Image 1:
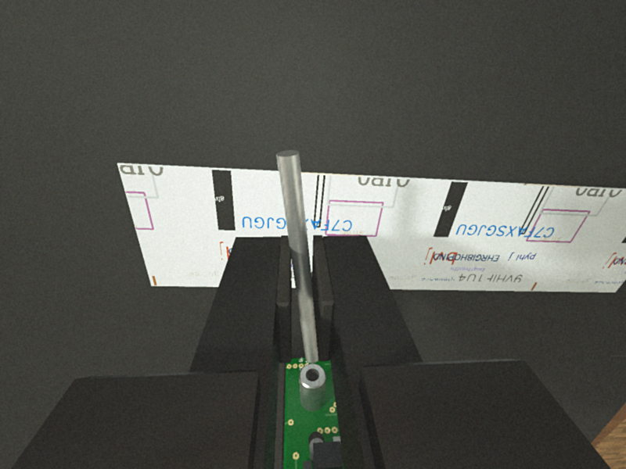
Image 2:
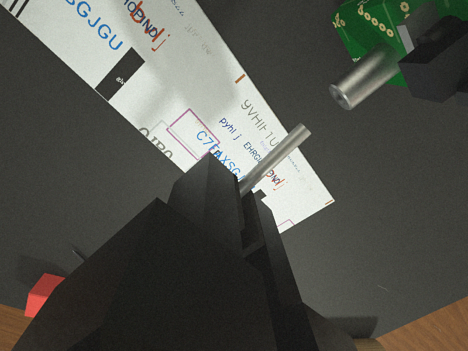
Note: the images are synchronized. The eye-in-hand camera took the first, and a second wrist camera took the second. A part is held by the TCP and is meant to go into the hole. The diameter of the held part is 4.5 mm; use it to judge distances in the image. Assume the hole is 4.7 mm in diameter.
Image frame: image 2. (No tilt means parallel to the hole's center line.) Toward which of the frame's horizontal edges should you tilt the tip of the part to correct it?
Toward the bottom edge

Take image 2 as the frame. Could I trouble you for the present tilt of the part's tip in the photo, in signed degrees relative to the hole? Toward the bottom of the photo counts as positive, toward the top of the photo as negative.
-4.2°

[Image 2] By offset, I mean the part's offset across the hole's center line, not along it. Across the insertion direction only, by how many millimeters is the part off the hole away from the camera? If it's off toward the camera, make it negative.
-1.1 mm

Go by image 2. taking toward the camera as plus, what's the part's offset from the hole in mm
+1.1 mm
